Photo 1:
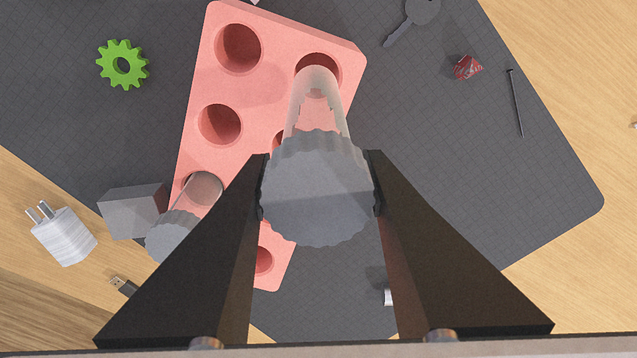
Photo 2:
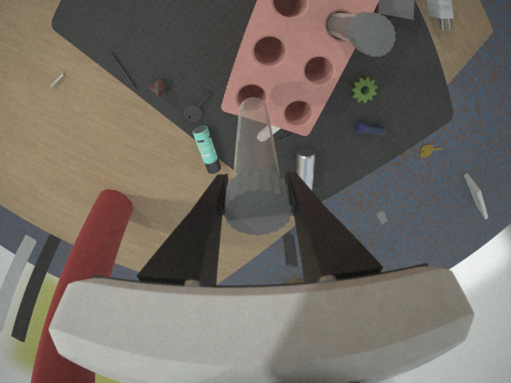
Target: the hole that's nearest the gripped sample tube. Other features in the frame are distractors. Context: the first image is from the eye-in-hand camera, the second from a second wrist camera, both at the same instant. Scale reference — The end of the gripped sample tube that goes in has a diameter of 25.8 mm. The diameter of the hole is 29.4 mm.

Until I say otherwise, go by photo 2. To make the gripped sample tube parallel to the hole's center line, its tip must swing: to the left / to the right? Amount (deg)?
0 deg
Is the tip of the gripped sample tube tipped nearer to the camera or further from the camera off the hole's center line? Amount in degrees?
Further, 2 deg
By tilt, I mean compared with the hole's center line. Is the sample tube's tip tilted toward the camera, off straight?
No.
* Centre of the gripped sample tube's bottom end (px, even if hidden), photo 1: (315, 87)
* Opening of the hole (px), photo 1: (316, 76)
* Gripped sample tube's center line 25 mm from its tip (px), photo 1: (315, 100)
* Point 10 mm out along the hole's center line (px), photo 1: (316, 80)
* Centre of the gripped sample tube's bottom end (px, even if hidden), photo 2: (253, 110)
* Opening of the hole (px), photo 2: (251, 98)
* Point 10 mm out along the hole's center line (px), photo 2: (251, 102)
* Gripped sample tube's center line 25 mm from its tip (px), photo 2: (254, 121)
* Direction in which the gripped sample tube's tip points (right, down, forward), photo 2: [-0.03, -0.68, 0.73]
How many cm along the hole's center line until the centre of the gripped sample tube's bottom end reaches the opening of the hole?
Can't tell exactly from this far: roughly 2.30 to 4.70 cm. A closer look would help.
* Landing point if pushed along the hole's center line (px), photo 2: (253, 98)
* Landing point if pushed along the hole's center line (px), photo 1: (314, 77)
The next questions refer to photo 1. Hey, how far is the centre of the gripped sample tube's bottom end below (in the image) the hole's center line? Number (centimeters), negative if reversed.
0.02
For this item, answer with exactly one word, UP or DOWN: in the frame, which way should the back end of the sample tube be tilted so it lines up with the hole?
UP
